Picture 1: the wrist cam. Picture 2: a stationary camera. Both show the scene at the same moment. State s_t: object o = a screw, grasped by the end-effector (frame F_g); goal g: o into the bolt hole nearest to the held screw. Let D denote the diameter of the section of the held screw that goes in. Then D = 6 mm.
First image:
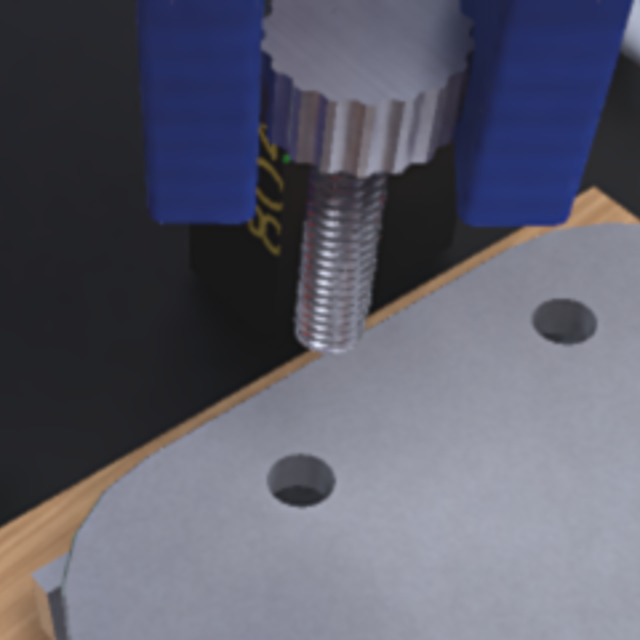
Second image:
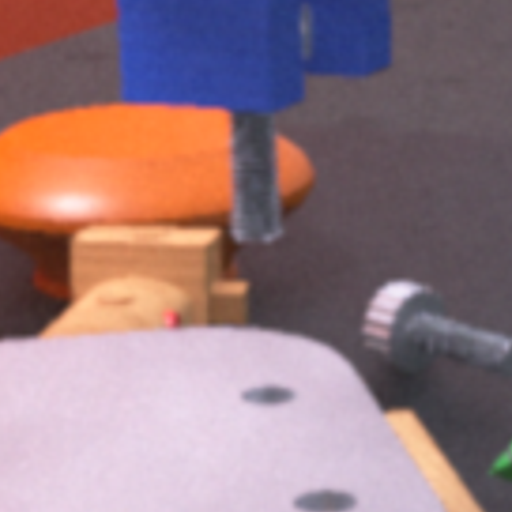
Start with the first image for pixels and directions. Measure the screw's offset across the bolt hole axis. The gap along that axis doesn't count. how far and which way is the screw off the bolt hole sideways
1.2 mm right
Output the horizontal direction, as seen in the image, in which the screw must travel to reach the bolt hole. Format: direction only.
left
